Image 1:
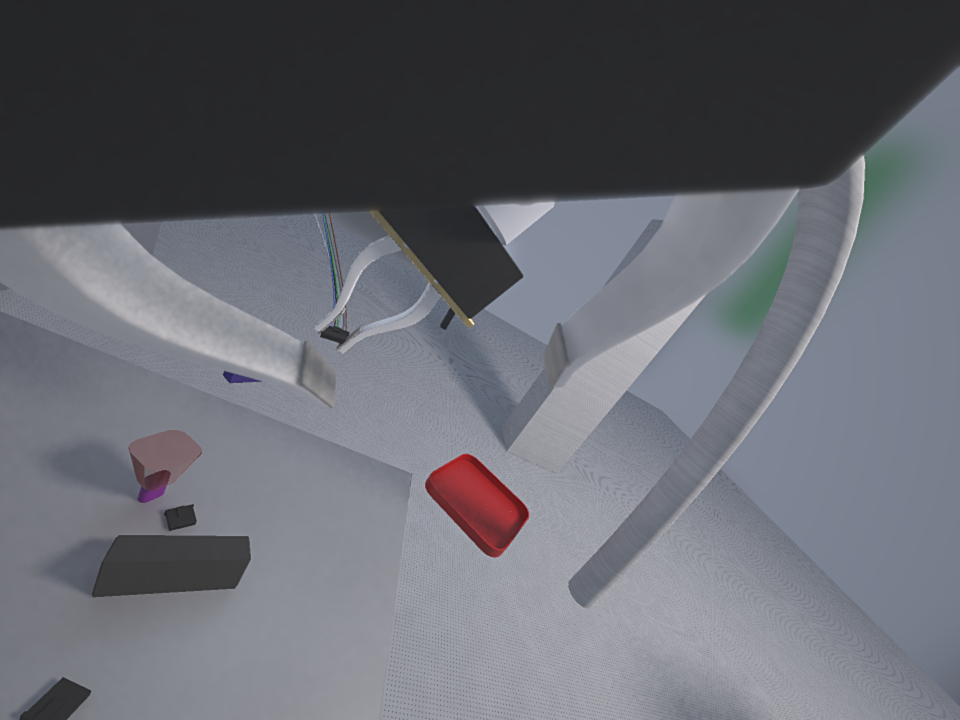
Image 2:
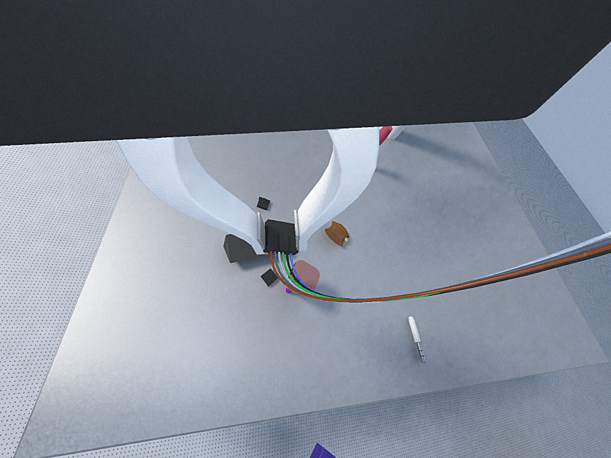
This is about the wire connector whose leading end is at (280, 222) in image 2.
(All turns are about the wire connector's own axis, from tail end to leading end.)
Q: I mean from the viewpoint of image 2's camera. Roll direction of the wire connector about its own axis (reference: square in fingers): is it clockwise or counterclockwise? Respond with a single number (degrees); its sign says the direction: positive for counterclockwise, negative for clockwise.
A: -29
